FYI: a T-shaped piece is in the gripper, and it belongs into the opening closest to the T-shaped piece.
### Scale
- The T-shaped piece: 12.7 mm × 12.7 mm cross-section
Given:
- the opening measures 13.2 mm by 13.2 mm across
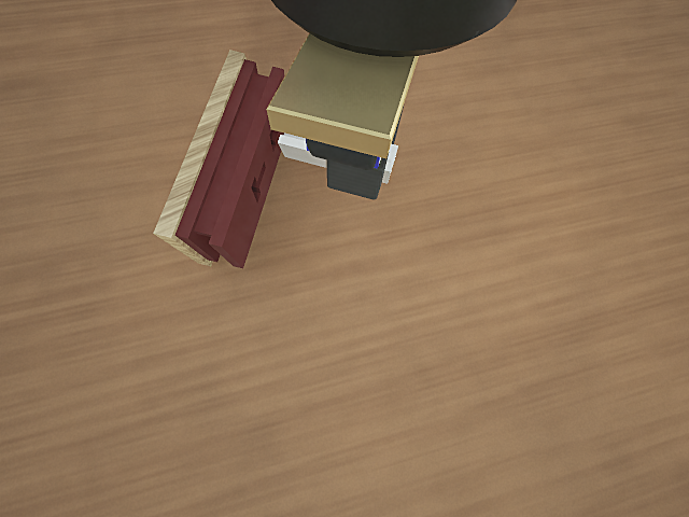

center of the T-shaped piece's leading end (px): (286, 136)
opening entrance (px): (276, 131)
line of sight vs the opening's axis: 76°
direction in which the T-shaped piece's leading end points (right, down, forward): [-0.95, -0.28, 0.11]
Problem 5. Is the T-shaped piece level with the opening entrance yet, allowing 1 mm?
no
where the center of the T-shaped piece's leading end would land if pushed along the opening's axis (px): (272, 132)
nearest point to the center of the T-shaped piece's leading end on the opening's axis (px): (289, 134)
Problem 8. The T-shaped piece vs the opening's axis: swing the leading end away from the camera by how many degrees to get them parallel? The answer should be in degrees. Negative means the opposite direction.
-7
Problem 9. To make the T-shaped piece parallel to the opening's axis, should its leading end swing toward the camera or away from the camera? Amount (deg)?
toward, 7°
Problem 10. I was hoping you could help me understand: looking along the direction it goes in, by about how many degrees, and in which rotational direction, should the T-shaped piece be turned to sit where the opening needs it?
9° clockwise
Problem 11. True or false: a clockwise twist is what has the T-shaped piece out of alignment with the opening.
False
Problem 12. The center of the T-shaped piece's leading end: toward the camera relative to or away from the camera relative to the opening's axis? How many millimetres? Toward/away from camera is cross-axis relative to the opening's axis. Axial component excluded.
toward, 5.1 mm
